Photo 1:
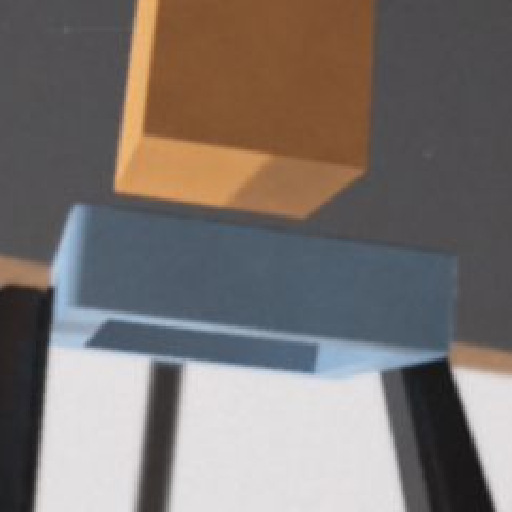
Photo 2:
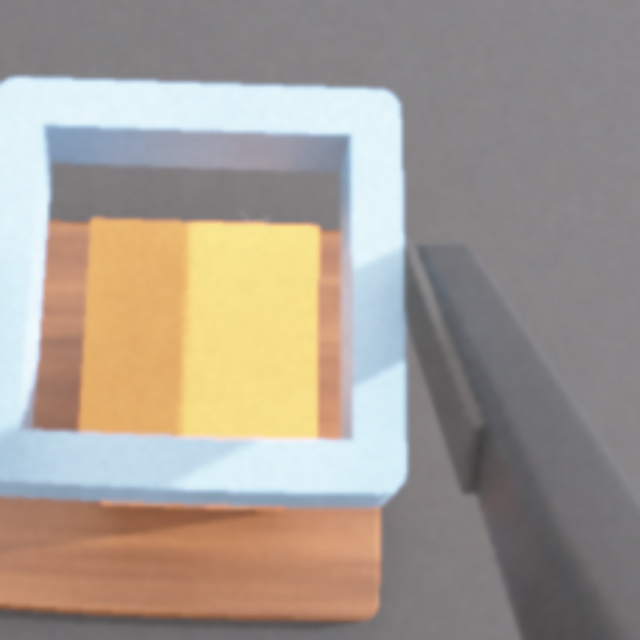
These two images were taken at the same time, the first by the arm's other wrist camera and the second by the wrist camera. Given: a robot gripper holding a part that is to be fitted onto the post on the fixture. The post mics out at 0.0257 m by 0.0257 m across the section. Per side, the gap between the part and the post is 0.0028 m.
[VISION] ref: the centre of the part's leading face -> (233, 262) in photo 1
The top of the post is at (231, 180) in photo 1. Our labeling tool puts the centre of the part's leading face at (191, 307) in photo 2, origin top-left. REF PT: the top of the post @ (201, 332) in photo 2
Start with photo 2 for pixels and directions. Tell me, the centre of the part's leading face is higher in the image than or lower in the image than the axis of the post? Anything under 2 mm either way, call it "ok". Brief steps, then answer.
Leading end at (191, 307), post at (201, 332)
Gap along the axis ≈ 9.9 mm
Pushed straight on, it lands at (190, 331)
Its miss has a component of 0.8 px up in the image
Scale that way ≈ 8.74 px/mm
Offset = 0.8 / 8.74 = 0.1 mm
Answer: ok
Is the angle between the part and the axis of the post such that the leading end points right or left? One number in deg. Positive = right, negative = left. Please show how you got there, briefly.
Leading end at (191, 307)
10 mm back along its center line: (191, 279)
If it were straight, that would be at (191, 280)
The difference has a component of 0.3 px left
At about 10.3 px/mm, that's 0.3 / 10.3 = 0.0 mm
Its back end leans asin(0.0 / 10) = 0° that way
Answer: 0
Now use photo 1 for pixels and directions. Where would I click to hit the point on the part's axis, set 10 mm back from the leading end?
(225, 344)
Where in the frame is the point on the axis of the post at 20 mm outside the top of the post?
(215, 344)
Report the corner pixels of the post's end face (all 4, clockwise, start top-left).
(141, 135), (366, 169), (303, 218), (114, 191)
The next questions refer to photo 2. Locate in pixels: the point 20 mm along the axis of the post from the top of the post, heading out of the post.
(204, 281)
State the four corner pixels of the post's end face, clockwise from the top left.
(91, 218), (318, 226), (316, 450), (78, 442)
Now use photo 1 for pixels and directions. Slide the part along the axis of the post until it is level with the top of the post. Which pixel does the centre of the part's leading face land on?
(241, 182)
